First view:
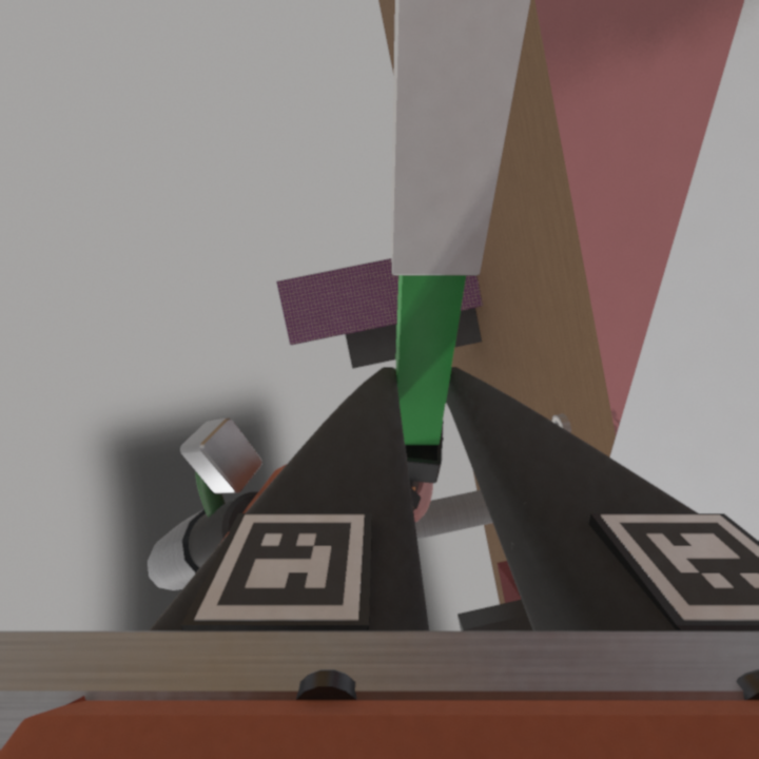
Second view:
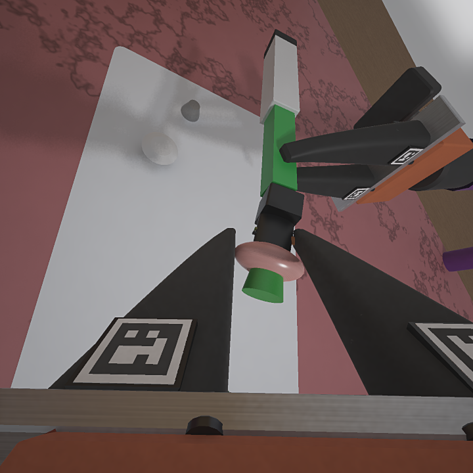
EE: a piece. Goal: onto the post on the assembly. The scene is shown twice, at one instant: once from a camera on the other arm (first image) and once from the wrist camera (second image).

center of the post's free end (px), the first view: (415, 427)
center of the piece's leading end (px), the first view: (415, 437)
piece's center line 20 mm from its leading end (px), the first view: (412, 463)
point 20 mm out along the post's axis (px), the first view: (412, 460)
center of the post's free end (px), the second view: (278, 193)
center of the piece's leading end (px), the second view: (280, 199)
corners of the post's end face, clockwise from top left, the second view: (272, 180), (297, 189), (282, 204), (260, 196)
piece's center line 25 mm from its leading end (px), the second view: (273, 236)
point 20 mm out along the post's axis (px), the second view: (277, 223)
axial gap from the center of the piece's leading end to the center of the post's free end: 3.6 mm
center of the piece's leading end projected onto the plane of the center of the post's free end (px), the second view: (281, 194)
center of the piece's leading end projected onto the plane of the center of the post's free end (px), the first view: (416, 431)
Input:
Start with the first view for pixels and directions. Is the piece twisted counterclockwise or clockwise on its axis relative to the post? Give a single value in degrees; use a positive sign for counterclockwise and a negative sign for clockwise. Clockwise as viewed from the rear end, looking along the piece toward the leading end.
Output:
7.5
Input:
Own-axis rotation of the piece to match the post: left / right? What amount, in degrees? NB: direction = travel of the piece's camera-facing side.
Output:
7.5° right
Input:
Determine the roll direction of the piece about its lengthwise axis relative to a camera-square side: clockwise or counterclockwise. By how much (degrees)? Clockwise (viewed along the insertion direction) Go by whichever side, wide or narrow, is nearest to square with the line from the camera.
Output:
1.5° clockwise
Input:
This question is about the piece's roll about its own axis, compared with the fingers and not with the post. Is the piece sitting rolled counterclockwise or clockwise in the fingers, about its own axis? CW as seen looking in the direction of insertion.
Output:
clockwise
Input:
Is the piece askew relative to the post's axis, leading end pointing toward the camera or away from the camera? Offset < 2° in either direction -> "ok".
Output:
toward
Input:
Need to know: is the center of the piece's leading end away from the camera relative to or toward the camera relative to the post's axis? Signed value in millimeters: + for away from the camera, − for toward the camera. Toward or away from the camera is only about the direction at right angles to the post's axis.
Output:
-1.8
